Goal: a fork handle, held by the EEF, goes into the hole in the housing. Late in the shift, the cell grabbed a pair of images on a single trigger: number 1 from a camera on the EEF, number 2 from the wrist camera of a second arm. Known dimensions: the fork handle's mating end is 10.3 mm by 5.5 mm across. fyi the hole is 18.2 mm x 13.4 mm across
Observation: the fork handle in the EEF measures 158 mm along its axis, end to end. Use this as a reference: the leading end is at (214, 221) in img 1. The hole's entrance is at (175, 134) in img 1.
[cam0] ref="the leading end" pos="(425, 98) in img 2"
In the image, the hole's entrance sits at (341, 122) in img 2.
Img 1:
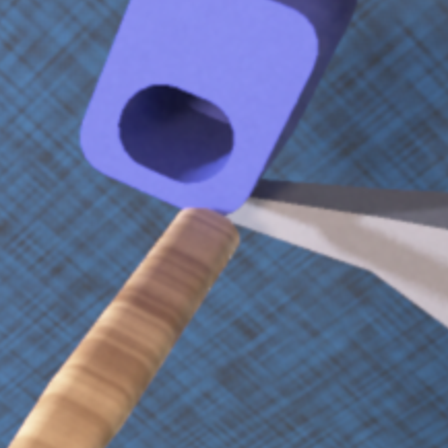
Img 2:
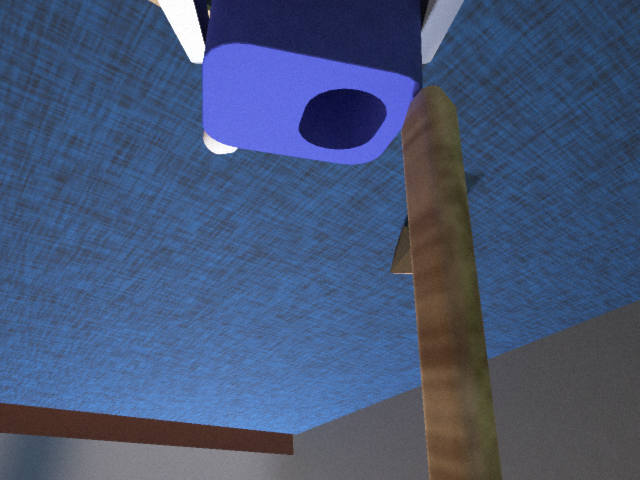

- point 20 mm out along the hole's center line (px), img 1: (139, 172)
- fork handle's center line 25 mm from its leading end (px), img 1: (167, 287)
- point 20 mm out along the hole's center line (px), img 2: (337, 235)
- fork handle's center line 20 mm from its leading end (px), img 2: (438, 226)
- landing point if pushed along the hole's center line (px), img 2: (425, 92)
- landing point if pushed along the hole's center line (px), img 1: (215, 219)

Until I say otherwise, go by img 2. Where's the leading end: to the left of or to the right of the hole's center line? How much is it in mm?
13 mm right

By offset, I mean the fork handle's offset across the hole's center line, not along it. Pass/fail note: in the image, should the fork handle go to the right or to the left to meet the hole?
To the left

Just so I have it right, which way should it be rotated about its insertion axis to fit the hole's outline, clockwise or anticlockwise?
Anticlockwise

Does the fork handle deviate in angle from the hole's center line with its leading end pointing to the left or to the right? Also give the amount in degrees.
4° left

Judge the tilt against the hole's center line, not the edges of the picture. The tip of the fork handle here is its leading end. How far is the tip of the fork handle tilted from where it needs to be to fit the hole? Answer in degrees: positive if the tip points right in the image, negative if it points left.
-4°

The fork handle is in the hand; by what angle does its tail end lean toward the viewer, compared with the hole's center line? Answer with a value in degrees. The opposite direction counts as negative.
-1

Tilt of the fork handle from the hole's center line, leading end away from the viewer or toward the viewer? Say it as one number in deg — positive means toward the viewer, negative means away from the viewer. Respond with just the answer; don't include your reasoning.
1

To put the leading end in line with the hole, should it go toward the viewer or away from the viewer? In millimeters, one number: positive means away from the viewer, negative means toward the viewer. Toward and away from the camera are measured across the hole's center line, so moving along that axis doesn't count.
7

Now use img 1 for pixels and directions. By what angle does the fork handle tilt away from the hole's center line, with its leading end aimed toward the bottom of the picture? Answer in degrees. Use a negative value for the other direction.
-4

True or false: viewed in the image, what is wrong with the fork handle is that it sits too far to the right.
True

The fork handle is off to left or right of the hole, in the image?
Right
